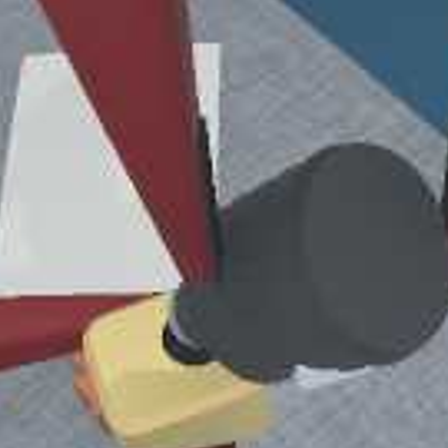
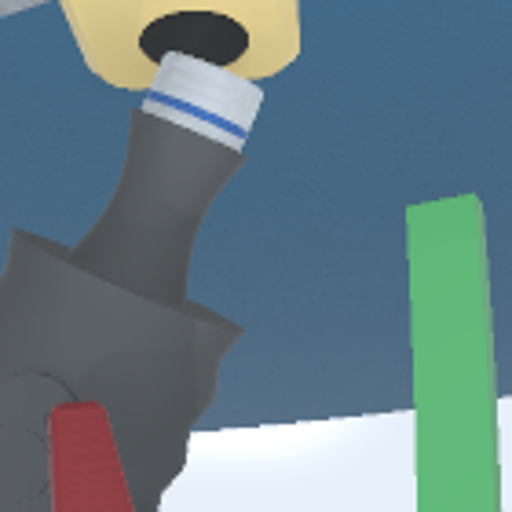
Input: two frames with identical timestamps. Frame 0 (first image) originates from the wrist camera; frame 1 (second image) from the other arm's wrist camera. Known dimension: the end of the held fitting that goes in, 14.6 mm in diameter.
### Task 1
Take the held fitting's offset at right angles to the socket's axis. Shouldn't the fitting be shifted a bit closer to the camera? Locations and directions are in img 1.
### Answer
Yes
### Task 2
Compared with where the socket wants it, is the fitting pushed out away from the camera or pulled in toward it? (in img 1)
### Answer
Pushed out
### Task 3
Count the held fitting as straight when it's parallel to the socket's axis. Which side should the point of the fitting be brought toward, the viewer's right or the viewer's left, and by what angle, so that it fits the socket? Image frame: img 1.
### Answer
The viewer's right, 22°
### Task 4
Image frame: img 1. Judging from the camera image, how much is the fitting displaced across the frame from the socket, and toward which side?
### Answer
2 mm toward the right
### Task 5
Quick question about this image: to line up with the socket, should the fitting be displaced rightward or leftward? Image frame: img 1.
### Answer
It should be displaced leftward.
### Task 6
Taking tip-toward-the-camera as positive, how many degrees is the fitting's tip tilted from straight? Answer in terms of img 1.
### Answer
-27 degrees
